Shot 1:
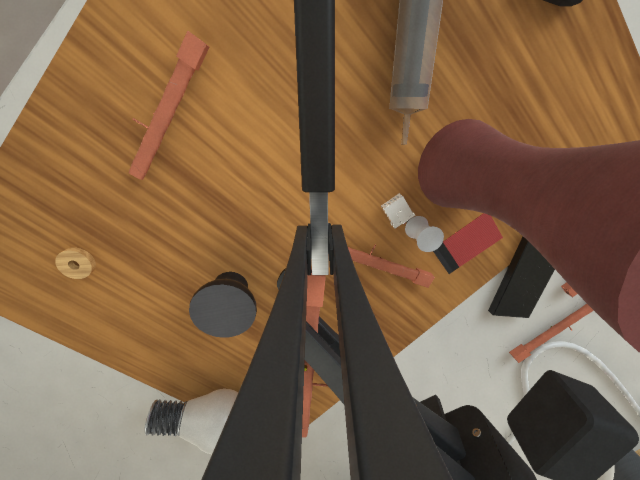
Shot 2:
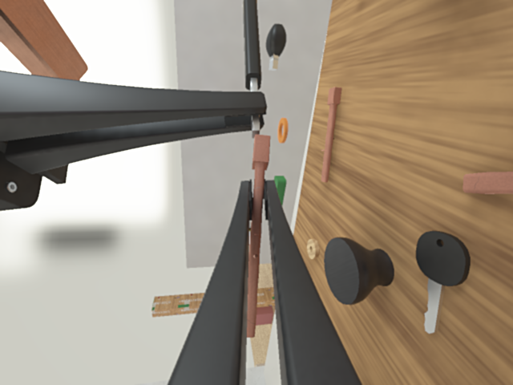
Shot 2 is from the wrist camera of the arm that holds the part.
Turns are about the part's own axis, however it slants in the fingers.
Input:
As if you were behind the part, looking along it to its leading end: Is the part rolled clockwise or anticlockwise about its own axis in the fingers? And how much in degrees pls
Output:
Clockwise, 5°
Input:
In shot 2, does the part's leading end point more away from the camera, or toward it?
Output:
Away
